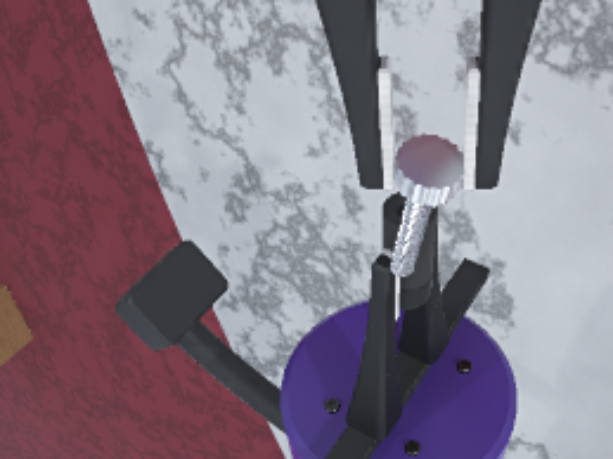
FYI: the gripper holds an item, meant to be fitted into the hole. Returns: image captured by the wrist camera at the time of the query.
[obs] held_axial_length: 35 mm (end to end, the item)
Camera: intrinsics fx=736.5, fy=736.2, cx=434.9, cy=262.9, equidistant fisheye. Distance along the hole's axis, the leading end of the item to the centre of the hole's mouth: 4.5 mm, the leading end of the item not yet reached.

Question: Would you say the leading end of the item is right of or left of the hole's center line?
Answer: Left

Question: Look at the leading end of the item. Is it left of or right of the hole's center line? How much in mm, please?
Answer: Left, 1 mm

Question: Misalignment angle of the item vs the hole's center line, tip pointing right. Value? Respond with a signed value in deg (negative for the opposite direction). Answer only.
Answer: -7

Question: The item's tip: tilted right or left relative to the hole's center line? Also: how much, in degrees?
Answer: Left, 7 deg

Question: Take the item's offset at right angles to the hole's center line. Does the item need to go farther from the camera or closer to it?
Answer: Farther from the camera, by 21 mm.

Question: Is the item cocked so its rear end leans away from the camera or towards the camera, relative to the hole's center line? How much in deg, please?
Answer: Towards, 7 deg

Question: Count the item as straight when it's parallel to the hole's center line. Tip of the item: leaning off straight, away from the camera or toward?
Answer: Away
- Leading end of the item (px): [401, 267]
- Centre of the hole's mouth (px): [409, 209]
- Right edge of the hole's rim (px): [421, 209]
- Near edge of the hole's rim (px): [409, 217]
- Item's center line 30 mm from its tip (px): [426, 179]
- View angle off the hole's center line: 43 deg
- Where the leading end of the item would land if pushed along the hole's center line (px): [401, 280]
